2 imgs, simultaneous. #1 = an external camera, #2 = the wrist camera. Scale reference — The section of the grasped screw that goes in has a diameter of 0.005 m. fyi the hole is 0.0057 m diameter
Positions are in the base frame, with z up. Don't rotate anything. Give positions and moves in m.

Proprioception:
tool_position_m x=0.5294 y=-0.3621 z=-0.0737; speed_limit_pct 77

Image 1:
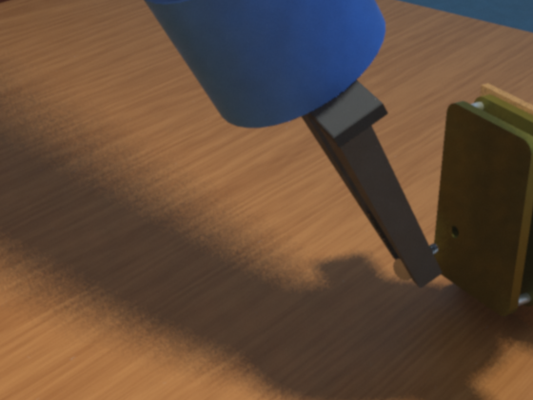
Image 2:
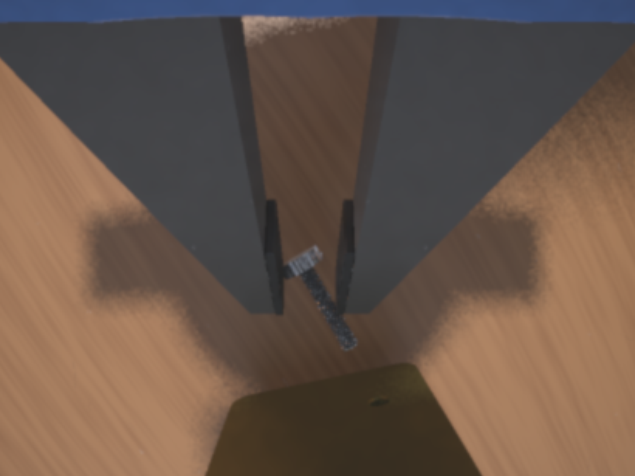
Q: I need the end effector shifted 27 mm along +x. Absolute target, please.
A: x=0.5564 y=-0.3621 z=-0.0737
